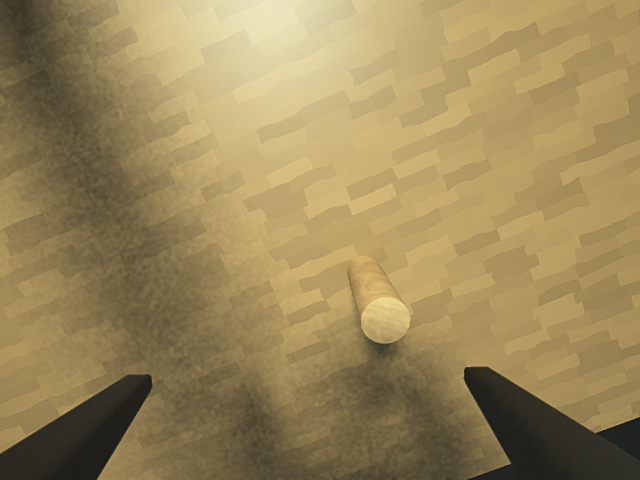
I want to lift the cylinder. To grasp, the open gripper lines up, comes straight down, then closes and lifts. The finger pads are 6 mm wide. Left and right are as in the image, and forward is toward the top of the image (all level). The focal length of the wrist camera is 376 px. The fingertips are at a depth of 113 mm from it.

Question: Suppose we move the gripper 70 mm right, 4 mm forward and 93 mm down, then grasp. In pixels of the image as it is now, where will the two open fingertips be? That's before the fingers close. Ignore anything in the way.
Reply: (353, 276) and (526, 272)

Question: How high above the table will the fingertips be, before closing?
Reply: 55 mm

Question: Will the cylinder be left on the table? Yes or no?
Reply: Yes
